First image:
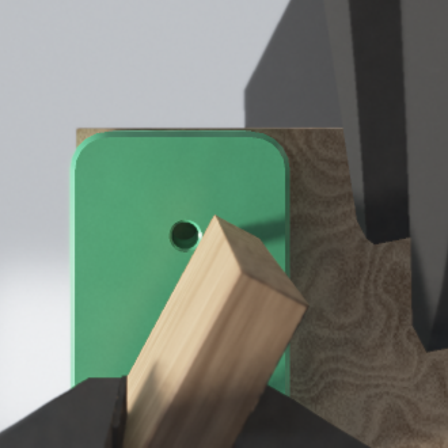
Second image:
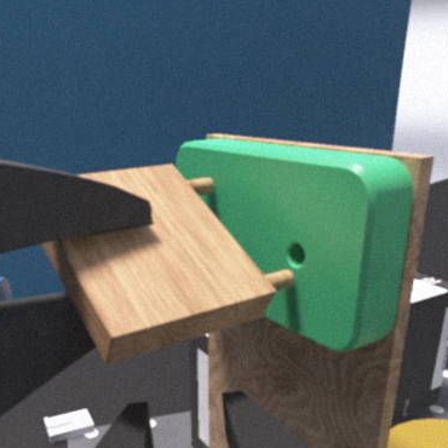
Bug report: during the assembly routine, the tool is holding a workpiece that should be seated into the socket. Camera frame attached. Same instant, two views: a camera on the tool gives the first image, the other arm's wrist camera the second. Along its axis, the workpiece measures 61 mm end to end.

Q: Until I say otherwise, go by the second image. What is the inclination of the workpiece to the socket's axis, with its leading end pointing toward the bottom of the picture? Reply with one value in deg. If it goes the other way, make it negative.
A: 0

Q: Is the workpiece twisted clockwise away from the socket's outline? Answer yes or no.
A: Yes

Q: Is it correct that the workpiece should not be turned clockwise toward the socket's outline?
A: Yes

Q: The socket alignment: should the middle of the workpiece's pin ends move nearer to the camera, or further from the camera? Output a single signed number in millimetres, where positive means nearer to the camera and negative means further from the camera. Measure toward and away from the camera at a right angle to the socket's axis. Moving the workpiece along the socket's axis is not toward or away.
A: -2

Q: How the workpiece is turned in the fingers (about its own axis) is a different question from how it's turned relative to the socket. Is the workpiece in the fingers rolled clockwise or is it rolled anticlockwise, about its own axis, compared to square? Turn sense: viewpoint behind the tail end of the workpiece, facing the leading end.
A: Clockwise
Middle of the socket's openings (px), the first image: (185, 333)
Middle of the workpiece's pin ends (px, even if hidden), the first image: (171, 329)
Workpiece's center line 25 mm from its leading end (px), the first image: (171, 372)
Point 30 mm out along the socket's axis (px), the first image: (188, 388)
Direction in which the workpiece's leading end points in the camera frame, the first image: [0.00, 0.00, 1.00]
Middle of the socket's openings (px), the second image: (245, 238)
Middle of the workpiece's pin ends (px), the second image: (247, 228)
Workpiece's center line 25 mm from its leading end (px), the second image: (180, 242)
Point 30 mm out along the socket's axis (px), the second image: (164, 255)
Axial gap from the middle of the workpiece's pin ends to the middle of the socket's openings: 0 mm
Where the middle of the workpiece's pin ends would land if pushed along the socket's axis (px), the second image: (247, 228)
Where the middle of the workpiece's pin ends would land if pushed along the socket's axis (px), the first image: (171, 328)

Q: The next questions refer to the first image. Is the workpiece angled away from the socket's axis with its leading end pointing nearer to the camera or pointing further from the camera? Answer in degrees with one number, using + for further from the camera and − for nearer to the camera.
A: 0
